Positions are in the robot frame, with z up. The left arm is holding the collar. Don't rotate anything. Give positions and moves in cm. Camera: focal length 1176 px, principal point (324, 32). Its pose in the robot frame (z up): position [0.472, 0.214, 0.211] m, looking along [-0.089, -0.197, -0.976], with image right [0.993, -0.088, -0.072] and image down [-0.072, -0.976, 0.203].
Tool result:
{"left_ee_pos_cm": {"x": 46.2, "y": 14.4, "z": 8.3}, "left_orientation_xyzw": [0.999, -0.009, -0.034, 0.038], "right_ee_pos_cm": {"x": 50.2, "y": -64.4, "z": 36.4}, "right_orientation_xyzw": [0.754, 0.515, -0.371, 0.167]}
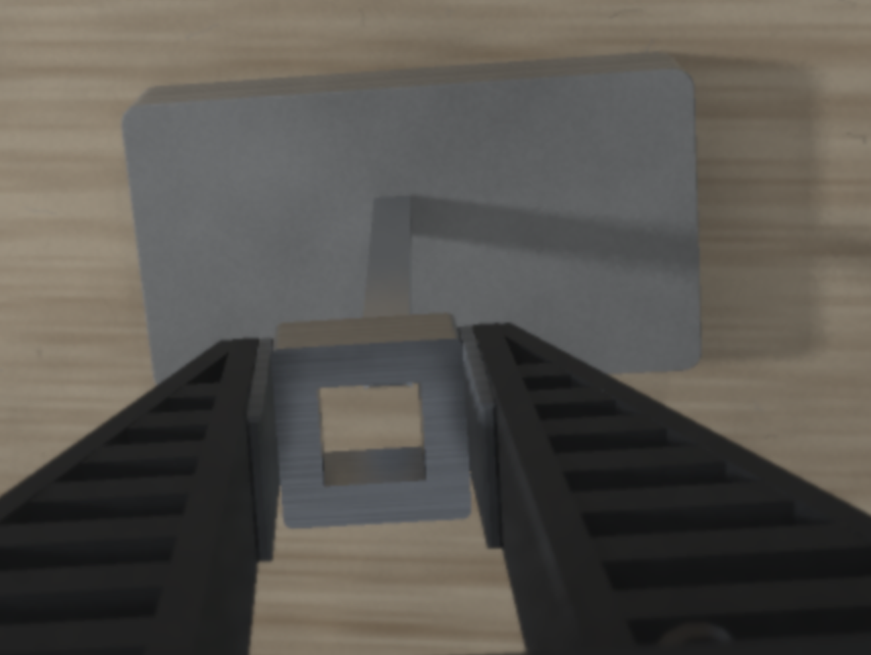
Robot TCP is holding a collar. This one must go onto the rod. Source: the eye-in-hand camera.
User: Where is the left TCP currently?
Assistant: {"x": 46.2, "y": 14.4, "z": 8.3}

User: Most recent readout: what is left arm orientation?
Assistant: [0.999, -0.009, -0.034, 0.038]
